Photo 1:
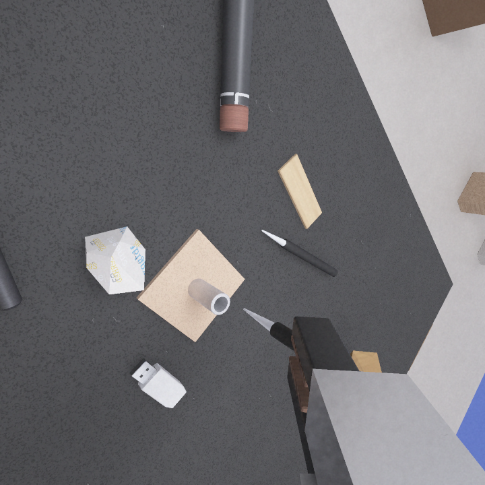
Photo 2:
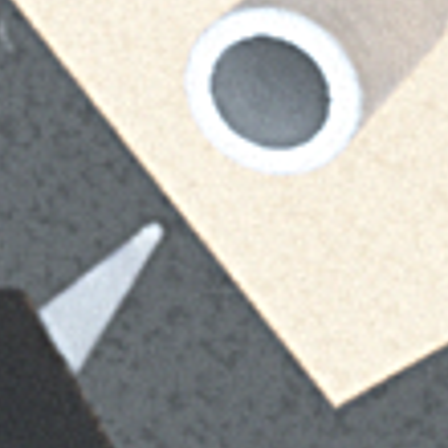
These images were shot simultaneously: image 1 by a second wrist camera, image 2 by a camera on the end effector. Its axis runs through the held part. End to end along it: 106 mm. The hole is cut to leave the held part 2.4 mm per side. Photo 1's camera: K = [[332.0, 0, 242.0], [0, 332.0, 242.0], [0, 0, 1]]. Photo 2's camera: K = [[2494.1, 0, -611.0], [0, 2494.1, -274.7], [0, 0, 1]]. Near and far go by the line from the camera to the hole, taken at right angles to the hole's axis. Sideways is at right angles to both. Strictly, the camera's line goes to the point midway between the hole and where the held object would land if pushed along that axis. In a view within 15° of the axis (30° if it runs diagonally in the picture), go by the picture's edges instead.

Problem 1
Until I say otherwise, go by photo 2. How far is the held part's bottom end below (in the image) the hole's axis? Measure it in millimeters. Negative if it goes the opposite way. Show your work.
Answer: Tip at (154, 231), hole at (269, 92)
Gap along the axis ≈ 20.8 mm
Pushed straight in, it lands at (241, 144)
Its miss has a component of 56.9 px down in the image
Scale that way ≈ 11.58 px/mm
Offset = 56.9 / 11.58 = 4.9 mm
Answer: 4.9
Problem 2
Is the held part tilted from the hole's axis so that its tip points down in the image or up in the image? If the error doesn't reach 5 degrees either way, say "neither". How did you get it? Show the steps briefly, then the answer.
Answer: Tip at (154, 231)
10 mm back along its center line: (109, 281)
If it were straight, that would be at (106, 279)
The difference has a component of 1.5 px down in the image
At about 12.86 px/mm, that's 1.5 / 12.86 = 0.1 mm
Its back end leans asin(0.1 / 10) = 1° that way, so its tip points up in the image
Answer: neither
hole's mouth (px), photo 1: (220, 304)
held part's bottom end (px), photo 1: (244, 309)
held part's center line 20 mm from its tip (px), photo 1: (266, 323)
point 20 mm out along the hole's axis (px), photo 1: (240, 317)
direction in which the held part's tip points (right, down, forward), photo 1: [-0.57, -0.21, 0.79]
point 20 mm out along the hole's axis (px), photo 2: (186, 173)
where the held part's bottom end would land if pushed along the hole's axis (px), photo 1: (223, 296)
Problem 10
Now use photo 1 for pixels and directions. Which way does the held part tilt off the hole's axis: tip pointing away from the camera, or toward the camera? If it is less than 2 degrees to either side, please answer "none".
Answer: none
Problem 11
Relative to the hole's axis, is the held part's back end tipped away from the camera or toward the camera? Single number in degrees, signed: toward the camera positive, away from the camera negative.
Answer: 1
